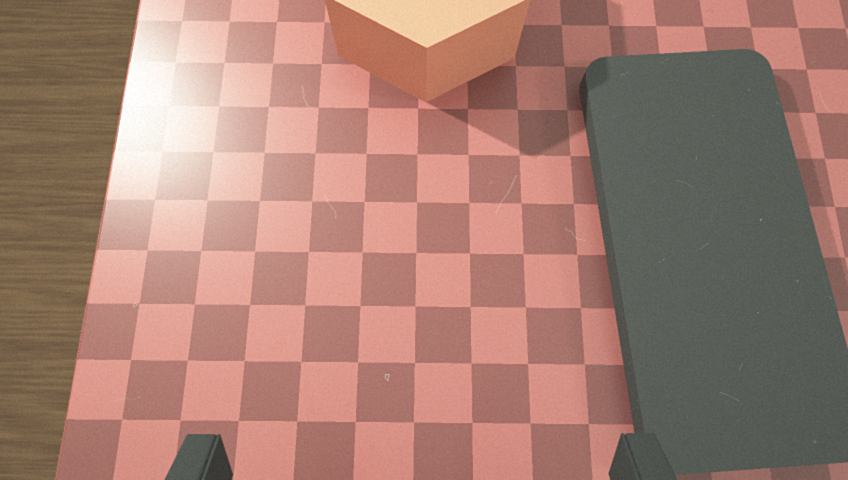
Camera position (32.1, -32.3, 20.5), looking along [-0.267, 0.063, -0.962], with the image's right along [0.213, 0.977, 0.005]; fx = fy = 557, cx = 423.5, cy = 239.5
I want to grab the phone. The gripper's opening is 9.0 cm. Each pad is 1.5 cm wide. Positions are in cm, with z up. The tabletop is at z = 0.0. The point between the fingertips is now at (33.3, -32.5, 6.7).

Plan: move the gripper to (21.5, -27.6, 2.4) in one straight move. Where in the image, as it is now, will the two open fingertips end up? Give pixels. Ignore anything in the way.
(360, 77) and (605, 78)

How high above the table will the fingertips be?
2.4 cm

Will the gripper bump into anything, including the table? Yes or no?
No

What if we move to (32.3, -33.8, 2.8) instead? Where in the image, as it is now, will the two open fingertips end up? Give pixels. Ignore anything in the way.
(223, 417) and (521, 416)

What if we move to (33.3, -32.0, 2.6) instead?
(289, 437) and (586, 437)

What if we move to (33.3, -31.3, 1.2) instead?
(319, 430) and (594, 429)

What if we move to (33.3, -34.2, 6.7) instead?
(153, 471) and (543, 470)

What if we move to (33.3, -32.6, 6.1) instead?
(231, 453) and (603, 452)

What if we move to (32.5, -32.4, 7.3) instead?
(219, 417) and (619, 416)

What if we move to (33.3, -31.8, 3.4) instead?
(289, 438) and (600, 437)
